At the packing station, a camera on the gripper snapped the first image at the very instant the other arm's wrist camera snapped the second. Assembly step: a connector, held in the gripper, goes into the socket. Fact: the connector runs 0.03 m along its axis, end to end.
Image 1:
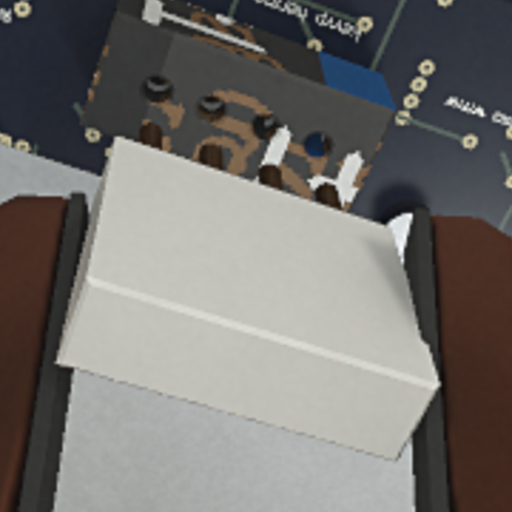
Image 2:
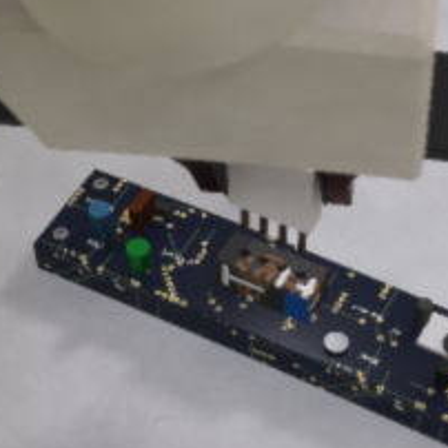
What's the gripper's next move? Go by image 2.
It's lined up and straight, so guide it straight in.

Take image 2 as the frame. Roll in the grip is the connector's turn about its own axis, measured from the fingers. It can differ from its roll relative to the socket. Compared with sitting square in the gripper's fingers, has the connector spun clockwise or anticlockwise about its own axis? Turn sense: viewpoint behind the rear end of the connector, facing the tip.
clockwise
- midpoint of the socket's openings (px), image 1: [238, 119]
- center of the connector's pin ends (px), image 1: [239, 164]
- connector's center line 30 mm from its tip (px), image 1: [250, 373]
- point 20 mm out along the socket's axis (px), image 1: [242, 219]
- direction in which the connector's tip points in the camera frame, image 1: [-0.03, -0.47, 0.88]
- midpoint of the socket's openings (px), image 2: [272, 263]
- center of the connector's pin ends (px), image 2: [273, 237]
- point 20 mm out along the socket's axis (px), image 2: [273, 209]
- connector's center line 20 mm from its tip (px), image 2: [274, 180]
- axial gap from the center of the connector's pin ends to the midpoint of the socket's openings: 0.0100 m
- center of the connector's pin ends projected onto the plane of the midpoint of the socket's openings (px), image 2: [272, 263]
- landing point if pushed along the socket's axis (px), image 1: [238, 119]
